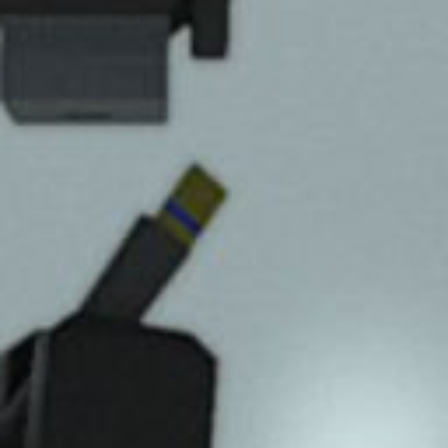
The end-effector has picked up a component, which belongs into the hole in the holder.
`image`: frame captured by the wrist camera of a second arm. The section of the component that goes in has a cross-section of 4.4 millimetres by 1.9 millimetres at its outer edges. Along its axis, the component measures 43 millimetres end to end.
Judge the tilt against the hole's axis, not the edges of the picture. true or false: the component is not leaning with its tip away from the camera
false
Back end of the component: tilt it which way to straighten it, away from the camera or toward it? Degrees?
Away from the camera, 7°
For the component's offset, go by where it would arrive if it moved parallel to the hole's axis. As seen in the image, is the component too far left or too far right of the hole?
Too far right
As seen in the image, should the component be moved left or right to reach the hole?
Left
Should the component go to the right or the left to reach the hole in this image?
The left
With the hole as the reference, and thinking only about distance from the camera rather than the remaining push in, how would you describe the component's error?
Further from the camera than the target
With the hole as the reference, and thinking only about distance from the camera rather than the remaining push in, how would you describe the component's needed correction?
Closer to the camera
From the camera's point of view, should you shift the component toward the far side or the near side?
The near side
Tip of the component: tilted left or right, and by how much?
Right by 34°
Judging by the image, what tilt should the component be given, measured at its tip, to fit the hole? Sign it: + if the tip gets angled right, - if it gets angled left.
-34°
